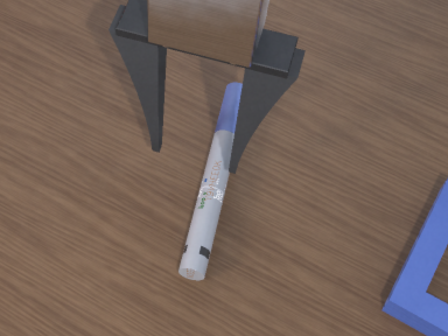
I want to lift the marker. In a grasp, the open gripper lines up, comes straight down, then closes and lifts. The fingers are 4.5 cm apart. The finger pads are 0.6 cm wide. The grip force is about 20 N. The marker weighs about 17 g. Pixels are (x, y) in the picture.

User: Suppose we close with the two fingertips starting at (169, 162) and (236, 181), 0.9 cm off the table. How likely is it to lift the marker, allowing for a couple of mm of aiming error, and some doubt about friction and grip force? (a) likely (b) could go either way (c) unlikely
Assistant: b
